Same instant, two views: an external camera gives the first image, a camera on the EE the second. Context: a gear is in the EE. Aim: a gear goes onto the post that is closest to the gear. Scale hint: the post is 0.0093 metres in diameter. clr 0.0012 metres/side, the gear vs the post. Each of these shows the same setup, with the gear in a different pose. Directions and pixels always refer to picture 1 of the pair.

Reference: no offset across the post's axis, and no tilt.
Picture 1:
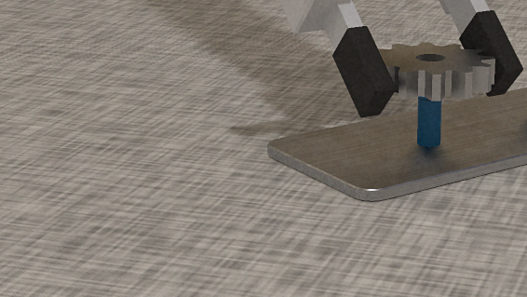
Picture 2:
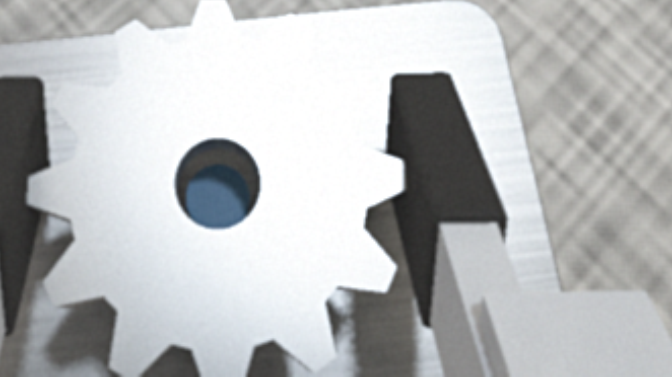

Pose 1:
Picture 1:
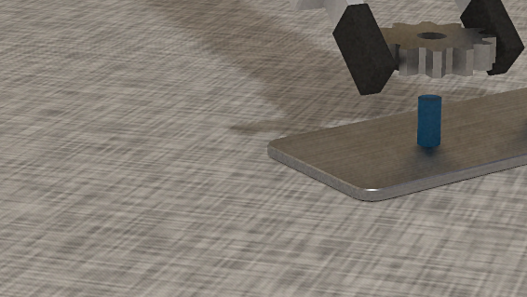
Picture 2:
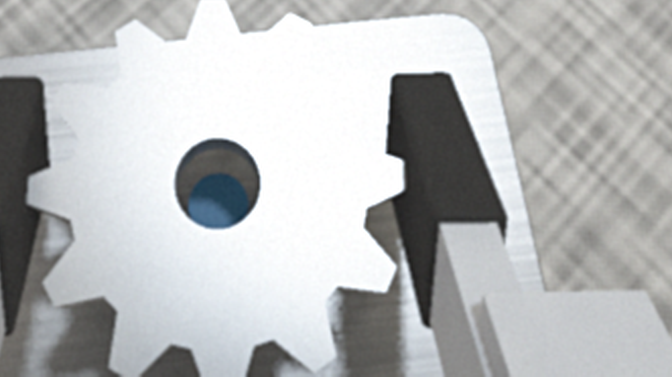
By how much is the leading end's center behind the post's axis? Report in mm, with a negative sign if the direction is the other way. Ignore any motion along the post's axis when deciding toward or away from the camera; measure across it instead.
0.0
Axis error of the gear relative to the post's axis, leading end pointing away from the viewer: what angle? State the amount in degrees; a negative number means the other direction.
-0.1
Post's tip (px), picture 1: (429, 97)
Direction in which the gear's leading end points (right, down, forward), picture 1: [-0.03, 0.92, 0.39]

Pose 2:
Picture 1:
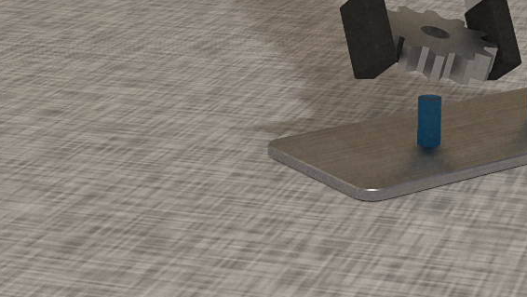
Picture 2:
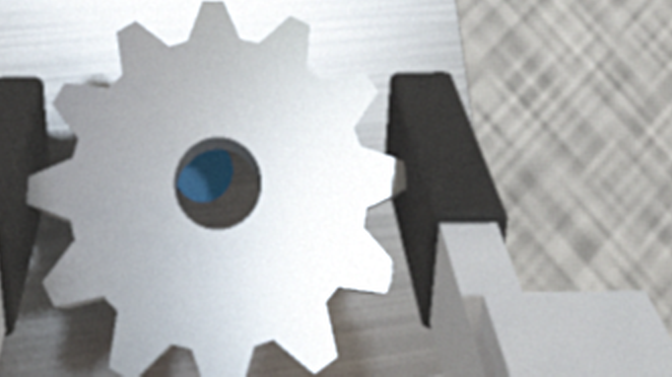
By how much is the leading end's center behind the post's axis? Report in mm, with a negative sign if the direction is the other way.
+1.4
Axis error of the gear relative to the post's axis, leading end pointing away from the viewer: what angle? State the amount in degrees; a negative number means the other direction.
+5.9
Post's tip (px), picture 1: (429, 97)
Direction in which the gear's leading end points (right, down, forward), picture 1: [-0.26, 0.84, 0.47]

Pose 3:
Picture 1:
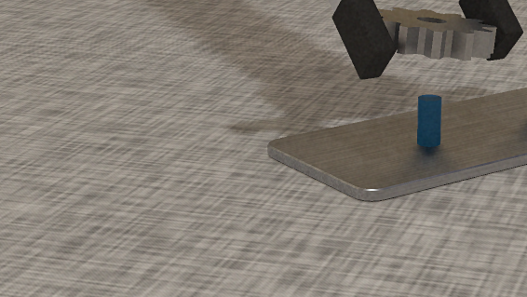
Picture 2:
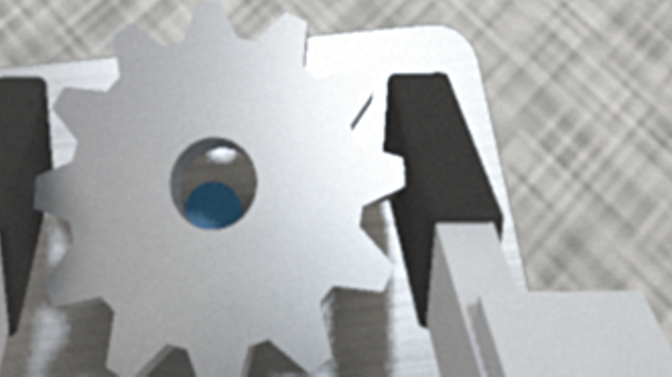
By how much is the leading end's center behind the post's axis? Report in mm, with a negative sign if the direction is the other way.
-1.2
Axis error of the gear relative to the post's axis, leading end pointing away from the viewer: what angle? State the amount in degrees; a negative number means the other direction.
-3.7
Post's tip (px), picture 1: (429, 97)
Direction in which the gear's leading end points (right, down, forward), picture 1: [-0.12, 0.94, 0.33]
